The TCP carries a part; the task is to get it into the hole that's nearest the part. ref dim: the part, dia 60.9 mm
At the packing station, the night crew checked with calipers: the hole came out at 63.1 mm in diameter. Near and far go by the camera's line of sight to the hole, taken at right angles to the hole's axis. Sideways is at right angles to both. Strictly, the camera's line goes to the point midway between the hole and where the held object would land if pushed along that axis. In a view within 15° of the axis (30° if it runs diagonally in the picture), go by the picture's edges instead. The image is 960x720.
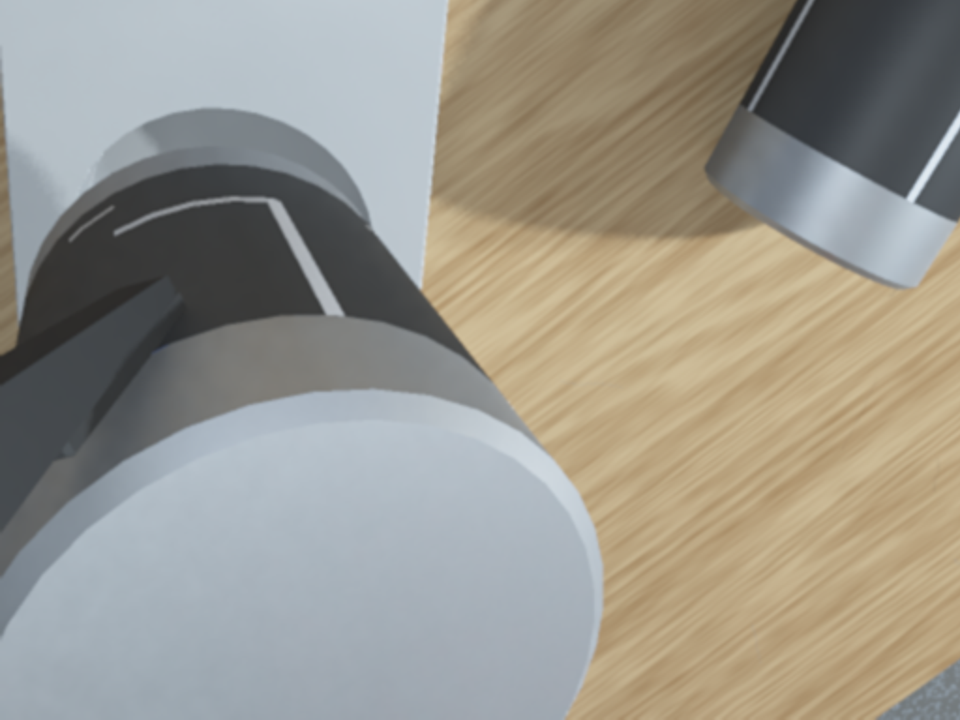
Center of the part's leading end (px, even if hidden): [218, 309]
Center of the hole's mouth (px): [227, 248]
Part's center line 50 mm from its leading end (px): [254, 439]
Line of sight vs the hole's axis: 22 deg
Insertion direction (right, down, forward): [-0.23, -0.39, 0.89]
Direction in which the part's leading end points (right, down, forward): [-0.42, -0.33, 0.85]
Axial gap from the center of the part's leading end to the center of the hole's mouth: 44 mm
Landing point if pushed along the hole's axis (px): [240, 224]
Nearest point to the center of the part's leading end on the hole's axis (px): [203, 337]
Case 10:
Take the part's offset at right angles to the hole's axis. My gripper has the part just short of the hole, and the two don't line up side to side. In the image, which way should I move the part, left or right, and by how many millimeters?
Left, 1 mm
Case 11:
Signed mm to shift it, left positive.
1 mm
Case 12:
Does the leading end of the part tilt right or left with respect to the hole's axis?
Left
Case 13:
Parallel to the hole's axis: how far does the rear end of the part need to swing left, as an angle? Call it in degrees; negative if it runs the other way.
10
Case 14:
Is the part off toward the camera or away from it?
toward
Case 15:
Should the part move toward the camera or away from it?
away
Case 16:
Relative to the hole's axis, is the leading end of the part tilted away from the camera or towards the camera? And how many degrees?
Away, 6 deg
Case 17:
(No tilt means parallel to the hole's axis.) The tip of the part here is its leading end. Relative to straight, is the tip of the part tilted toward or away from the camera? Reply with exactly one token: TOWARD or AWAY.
AWAY
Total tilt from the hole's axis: 12 deg
